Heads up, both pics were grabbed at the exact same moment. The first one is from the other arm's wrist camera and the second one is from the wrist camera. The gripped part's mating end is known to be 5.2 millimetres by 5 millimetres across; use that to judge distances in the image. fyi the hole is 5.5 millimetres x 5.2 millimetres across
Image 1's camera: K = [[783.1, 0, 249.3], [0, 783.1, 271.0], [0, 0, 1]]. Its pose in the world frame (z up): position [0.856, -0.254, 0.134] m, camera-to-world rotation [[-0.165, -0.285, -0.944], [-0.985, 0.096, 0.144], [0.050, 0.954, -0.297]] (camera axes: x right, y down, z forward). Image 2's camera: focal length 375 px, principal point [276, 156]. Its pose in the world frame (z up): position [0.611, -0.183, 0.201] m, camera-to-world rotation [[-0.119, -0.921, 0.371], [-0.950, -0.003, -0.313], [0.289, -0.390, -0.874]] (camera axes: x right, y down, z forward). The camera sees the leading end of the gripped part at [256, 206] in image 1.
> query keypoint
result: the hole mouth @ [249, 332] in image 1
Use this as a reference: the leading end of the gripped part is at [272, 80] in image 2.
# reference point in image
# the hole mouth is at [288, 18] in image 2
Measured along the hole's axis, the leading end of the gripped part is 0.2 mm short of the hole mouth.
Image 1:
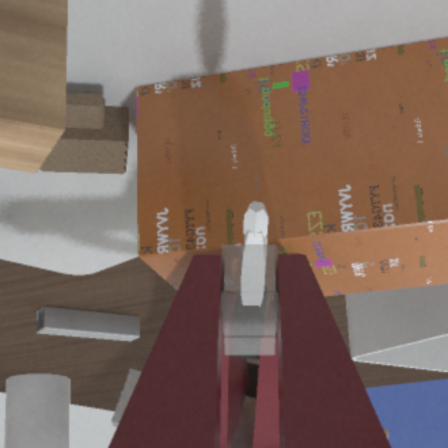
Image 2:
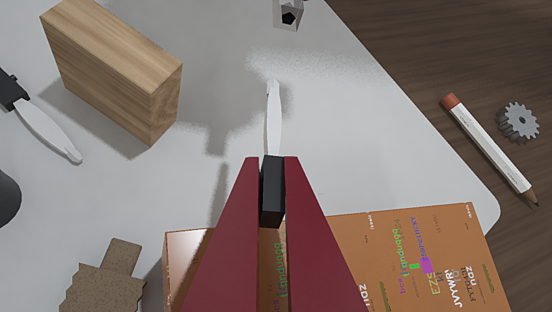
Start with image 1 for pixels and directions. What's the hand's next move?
Turn the gripped part 4° clockwise, as seen from its back end. Move the gripped part 1.2 mm left and 30.1 mm toward the camera. Then guide it straight in.
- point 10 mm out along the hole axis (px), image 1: [249, 354]
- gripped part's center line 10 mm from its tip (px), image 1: [255, 232]
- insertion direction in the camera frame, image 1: [0.00, -0.52, -0.86]
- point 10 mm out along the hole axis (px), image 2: [289, 34]
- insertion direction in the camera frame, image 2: [-0.02, -0.79, 0.62]
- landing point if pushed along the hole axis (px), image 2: [272, 80]
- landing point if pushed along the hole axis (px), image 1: [256, 206]

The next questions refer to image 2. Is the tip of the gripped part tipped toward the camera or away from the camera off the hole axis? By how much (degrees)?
toward, 1°

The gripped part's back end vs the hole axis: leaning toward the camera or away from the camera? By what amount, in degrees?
away, 1°

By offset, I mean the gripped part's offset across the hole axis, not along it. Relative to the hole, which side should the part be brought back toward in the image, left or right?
Right

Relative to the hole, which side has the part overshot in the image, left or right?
Left

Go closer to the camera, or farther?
Closer.

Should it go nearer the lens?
Yes
